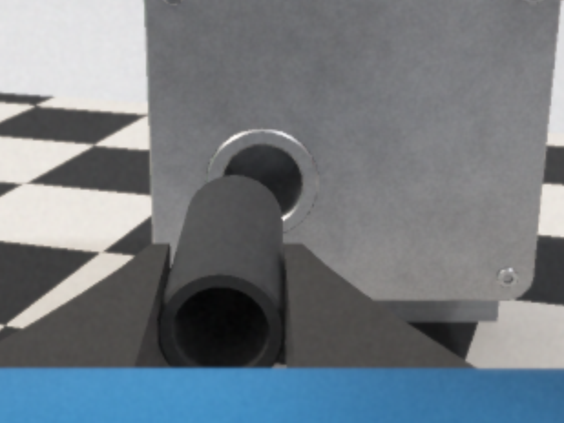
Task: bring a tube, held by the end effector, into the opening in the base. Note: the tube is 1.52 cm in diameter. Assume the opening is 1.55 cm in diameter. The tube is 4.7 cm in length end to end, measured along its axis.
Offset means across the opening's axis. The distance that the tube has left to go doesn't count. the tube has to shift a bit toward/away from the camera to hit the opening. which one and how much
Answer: away, 6 mm
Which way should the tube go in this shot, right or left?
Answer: It should go right.
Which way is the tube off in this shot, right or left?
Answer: It's off to the left.
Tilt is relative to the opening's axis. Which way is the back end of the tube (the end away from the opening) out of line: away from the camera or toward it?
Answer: Toward it
